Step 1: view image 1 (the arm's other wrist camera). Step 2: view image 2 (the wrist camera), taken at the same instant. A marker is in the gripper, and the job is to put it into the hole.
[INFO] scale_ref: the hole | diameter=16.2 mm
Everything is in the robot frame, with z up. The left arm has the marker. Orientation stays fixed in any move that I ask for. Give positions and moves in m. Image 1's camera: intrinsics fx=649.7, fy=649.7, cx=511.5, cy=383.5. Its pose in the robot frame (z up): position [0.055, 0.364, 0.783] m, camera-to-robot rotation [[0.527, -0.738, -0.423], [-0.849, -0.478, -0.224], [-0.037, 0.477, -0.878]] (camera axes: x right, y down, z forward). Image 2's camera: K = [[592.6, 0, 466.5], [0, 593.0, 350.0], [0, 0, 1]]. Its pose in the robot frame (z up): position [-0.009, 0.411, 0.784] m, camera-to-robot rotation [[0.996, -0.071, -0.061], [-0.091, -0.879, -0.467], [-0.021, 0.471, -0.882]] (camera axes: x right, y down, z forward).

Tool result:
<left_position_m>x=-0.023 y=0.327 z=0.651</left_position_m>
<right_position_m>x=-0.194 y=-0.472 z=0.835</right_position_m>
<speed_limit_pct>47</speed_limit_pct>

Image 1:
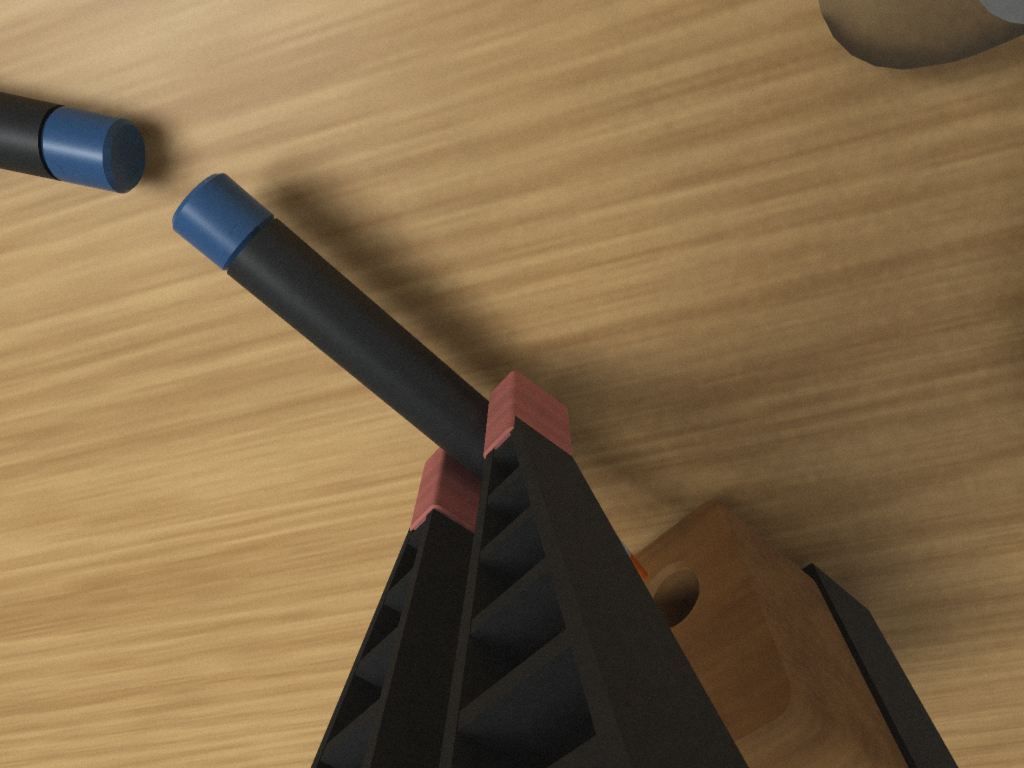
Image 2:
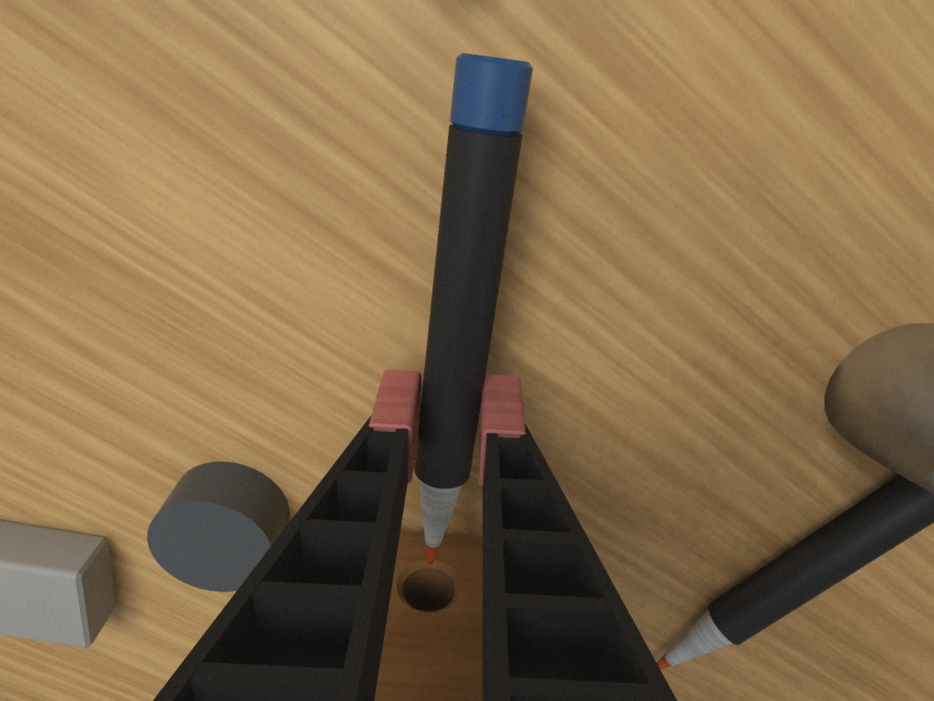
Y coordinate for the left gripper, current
0.327
